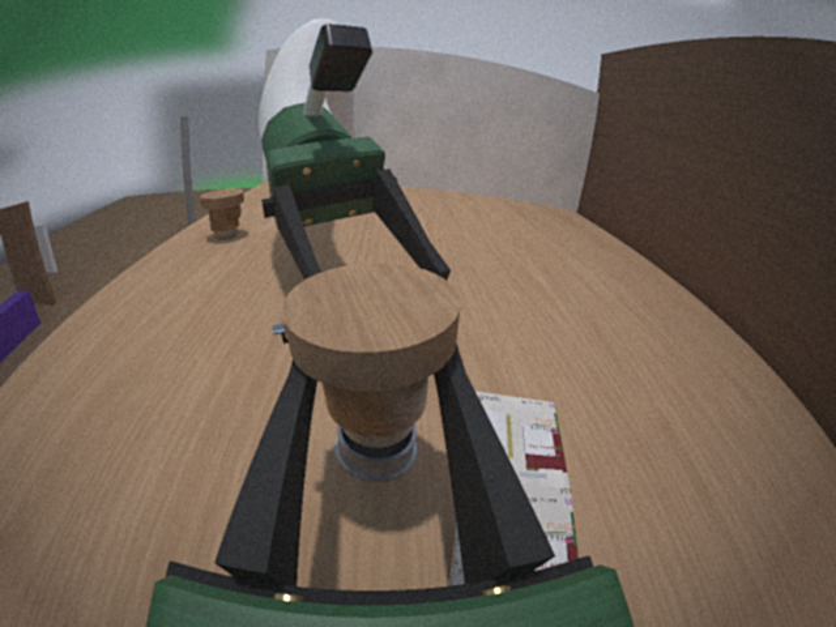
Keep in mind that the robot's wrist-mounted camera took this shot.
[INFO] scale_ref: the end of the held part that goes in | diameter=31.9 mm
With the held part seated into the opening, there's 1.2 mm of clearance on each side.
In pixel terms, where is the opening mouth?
(377, 429)
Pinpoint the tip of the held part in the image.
(377, 419)
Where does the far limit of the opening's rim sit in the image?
(378, 403)
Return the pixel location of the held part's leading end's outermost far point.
(379, 394)
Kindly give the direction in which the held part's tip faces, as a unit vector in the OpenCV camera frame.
[0.00, 0.86, 0.50]
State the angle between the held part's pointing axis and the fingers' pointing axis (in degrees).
92.1°
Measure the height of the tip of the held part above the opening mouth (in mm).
16.0 mm
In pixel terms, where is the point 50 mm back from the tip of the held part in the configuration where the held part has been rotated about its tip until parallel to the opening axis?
(385, 323)
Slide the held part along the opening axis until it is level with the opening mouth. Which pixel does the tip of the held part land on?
(376, 440)
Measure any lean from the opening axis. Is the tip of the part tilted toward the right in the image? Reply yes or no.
yes
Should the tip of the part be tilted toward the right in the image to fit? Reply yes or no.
no
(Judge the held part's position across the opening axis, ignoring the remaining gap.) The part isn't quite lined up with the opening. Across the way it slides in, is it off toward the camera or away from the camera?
toward
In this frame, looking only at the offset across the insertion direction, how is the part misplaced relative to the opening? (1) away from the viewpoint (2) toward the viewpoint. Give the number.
2
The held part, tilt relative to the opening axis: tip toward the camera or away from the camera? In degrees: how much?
toward, 0.7°
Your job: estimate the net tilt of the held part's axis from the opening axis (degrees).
5.3°
